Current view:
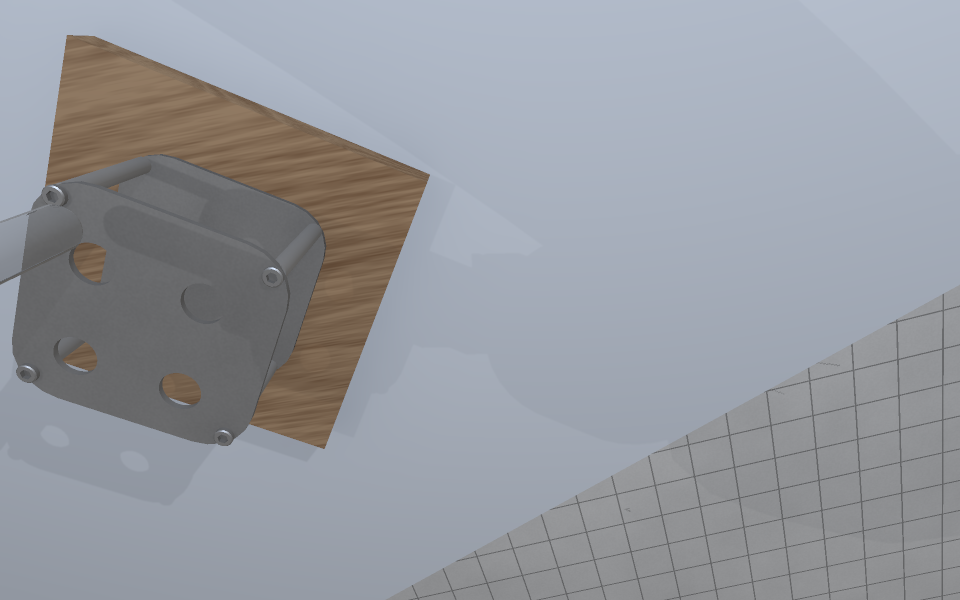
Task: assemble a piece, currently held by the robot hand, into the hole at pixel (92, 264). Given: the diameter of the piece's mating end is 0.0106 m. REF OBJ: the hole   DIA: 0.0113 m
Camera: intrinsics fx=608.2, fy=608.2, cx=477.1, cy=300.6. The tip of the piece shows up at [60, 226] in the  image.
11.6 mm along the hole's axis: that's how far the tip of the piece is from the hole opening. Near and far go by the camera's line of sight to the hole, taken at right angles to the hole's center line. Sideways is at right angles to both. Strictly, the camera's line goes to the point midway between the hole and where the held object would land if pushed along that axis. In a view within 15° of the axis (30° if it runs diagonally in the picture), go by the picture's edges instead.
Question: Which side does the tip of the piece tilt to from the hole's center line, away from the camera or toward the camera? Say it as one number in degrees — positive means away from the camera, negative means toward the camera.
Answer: 0
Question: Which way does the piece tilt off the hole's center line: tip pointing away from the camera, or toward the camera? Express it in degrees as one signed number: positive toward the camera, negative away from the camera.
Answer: 0
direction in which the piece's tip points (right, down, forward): [-0.01, -0.38, 0.93]
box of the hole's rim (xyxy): [68, 242, 115, 285]
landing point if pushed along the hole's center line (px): [91, 213]
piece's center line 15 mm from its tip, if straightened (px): [13, 247]
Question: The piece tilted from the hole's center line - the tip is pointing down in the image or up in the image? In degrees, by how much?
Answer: 0°
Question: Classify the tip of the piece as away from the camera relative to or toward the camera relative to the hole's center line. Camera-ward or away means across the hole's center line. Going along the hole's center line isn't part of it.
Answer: toward
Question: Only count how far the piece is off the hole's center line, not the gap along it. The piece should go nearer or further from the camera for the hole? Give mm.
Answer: Further, 8.0 mm.
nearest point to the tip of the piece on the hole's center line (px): [62, 280]
